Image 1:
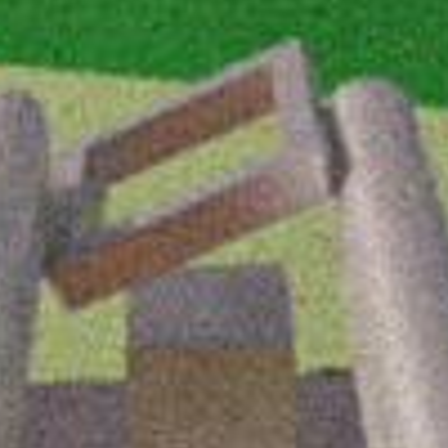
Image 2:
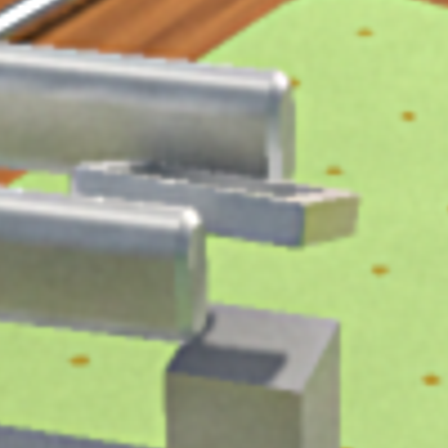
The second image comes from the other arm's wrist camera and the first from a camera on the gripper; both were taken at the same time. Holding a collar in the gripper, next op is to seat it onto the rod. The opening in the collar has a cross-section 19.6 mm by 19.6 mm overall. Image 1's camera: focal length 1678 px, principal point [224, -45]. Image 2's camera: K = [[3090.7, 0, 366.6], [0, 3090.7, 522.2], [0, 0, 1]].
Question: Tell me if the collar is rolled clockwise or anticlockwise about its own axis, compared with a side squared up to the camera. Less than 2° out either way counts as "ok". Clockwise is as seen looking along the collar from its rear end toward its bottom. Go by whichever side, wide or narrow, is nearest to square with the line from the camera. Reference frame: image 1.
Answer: Clockwise
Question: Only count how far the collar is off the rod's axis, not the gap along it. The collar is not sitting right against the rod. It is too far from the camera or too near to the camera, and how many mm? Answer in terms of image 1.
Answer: Too near to the camera, by 4.3 mm.
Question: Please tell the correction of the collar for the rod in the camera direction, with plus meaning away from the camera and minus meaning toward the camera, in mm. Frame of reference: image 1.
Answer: +4.3 mm
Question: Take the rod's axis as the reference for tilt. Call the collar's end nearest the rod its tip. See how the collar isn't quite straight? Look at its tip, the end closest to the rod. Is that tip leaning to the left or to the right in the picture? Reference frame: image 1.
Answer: Right
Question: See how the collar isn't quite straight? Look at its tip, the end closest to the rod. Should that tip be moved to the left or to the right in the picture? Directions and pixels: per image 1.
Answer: Left
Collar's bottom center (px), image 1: [200, 190]
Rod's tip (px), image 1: [209, 304]
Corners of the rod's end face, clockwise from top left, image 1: [128, 265], [285, 262], [296, 346], [124, 350]
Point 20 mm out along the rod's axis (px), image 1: [206, 112]
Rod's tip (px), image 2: [252, 345]
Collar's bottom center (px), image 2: [214, 224]
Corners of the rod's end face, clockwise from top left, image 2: [206, 300], [340, 319], [301, 391], [162, 371]
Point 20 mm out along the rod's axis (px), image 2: [249, 185]
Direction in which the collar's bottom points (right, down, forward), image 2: [-0.14, 0.97, 0.18]
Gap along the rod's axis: 14.2 mm
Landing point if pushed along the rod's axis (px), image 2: [217, 336]
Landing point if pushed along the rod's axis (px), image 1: [202, 328]
